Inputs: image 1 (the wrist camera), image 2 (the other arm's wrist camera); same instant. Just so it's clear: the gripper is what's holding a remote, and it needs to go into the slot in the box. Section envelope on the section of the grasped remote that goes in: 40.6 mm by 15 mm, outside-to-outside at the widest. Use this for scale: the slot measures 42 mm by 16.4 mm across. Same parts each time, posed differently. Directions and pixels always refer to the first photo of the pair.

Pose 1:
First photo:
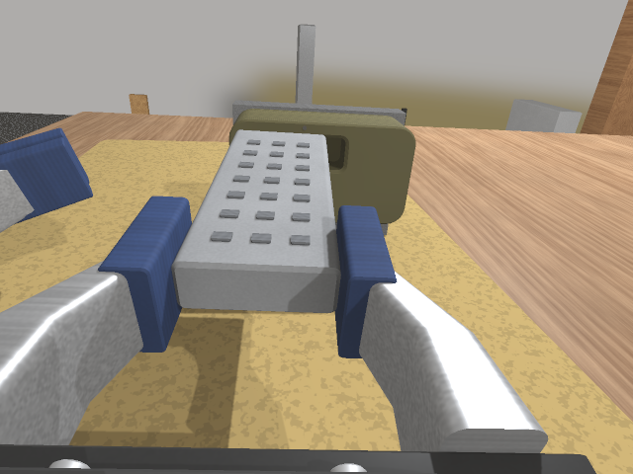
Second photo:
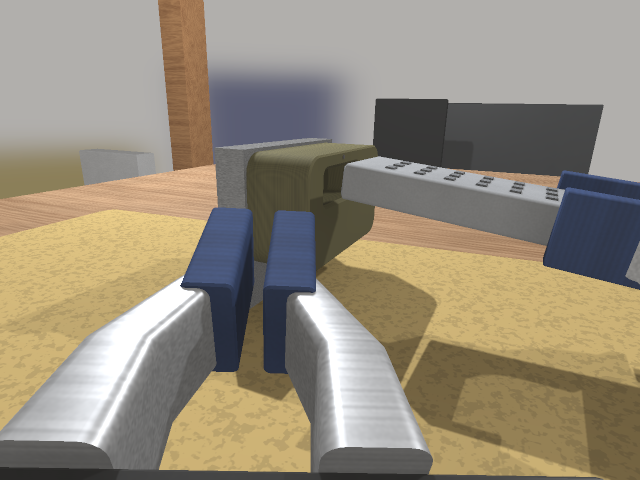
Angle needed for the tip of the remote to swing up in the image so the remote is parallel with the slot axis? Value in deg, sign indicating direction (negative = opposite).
-6

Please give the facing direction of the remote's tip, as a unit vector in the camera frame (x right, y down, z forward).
[-0.02, -0.55, 0.84]

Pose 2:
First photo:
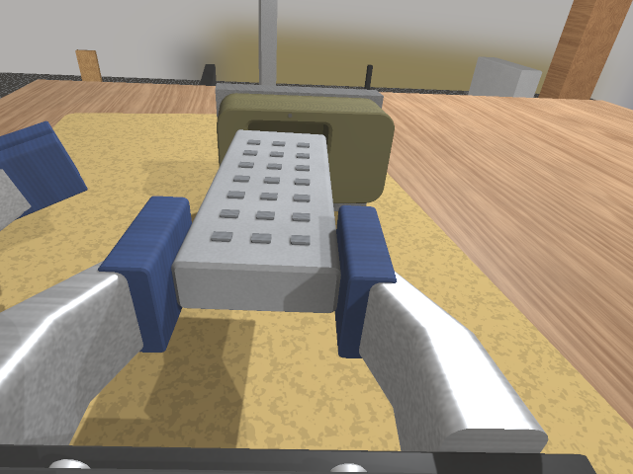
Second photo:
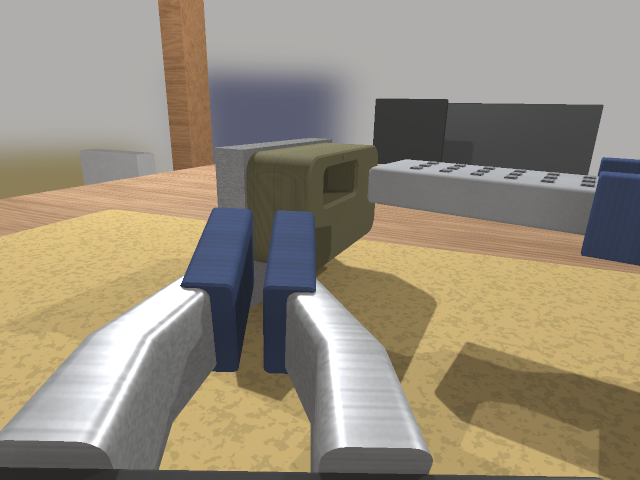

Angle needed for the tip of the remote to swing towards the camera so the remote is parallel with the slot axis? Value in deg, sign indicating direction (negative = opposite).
2

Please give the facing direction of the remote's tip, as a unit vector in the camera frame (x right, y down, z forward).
[-0.02, -0.55, 0.84]

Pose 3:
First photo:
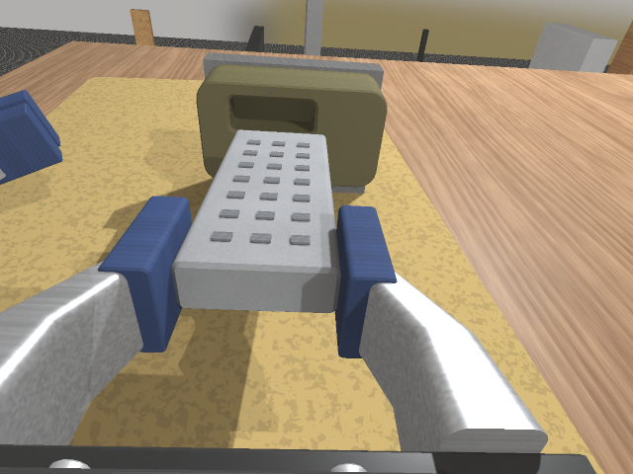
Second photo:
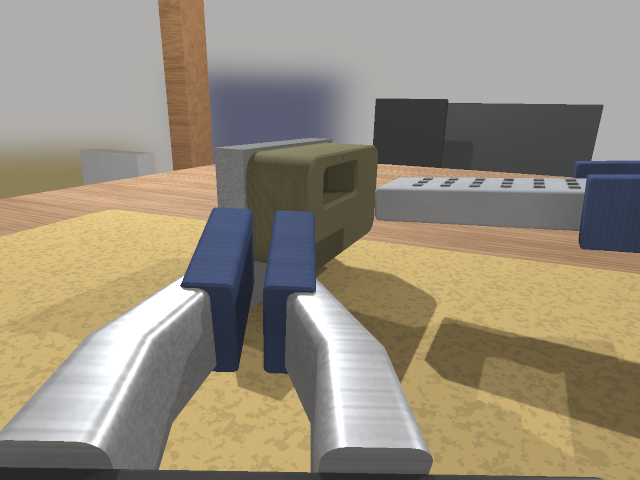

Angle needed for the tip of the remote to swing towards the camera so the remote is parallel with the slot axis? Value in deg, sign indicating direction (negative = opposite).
4

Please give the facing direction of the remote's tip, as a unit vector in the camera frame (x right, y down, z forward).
[-0.02, -0.55, 0.84]
